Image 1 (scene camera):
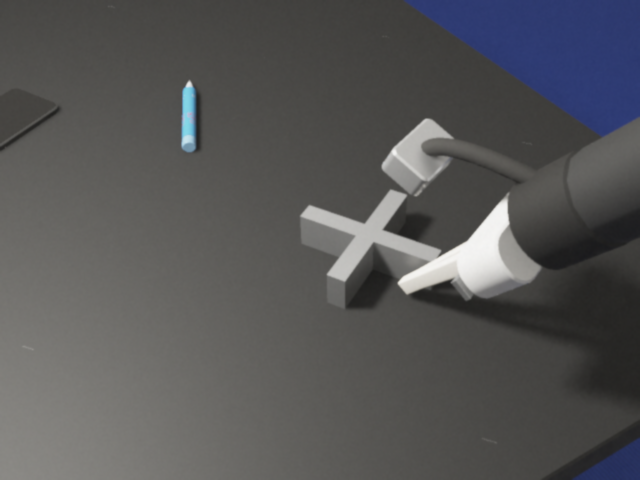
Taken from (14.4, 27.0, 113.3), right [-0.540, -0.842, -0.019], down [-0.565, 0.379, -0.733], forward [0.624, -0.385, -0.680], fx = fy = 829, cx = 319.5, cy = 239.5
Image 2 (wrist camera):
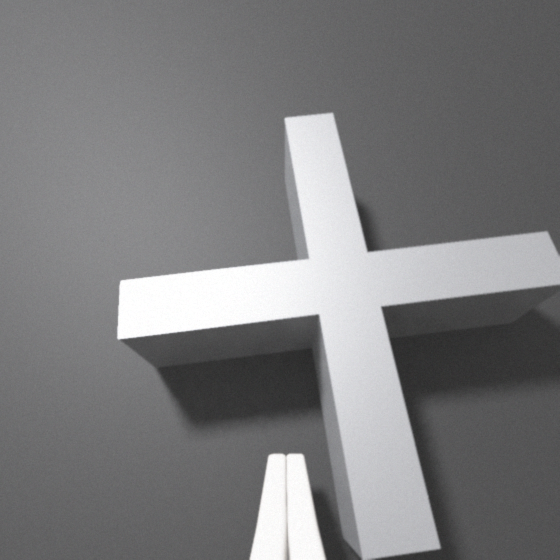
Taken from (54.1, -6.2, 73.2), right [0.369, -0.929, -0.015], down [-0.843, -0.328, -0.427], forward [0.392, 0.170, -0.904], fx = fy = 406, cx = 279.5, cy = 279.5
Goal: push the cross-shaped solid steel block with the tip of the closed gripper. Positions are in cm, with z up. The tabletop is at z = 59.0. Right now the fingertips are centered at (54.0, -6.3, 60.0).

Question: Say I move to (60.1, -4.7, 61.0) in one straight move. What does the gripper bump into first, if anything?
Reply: The cross-shaped solid steel block

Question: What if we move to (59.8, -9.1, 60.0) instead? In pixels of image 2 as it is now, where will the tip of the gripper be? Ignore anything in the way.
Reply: (427, 332)

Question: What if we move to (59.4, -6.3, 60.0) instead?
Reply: (343, 312)
